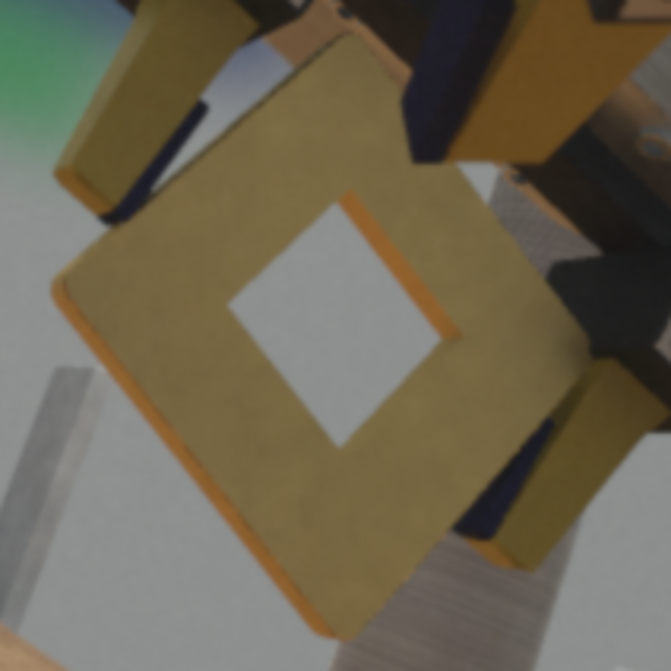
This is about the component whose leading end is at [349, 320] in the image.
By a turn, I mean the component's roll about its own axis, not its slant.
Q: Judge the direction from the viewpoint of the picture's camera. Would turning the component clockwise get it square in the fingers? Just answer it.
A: no
